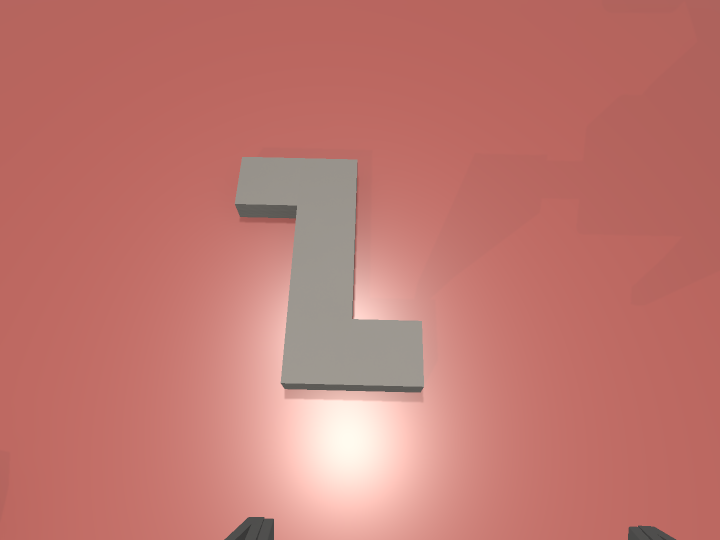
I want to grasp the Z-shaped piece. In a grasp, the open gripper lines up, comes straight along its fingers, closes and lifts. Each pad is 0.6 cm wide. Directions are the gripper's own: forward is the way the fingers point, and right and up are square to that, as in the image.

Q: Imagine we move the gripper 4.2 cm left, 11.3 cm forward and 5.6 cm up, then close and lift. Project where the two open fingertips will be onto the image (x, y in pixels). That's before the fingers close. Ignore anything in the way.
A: (228, 262) and (412, 266)

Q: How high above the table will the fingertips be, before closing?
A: 0.7 cm

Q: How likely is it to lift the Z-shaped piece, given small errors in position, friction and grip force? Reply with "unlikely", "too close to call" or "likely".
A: likely
